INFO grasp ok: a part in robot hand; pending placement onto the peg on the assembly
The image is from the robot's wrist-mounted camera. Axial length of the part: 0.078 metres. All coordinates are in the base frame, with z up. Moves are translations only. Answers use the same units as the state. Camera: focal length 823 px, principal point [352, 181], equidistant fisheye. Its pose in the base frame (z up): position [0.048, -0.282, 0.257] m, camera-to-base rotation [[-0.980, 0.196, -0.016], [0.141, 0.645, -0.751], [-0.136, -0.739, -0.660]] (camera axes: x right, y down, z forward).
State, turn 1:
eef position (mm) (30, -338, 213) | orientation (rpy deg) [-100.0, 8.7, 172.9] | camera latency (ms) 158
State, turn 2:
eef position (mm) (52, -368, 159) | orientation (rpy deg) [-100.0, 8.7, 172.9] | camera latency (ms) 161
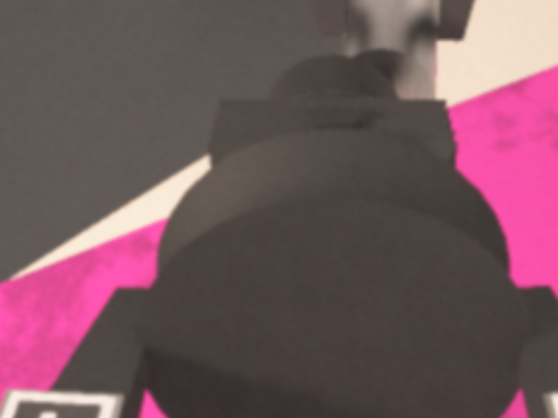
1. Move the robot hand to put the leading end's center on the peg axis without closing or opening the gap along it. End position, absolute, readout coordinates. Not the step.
(42, -365, 157)

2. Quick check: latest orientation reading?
[-100.0, 8.7, 172.9]

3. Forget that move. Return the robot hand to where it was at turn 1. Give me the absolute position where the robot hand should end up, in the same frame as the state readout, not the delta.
(30, -338, 213)
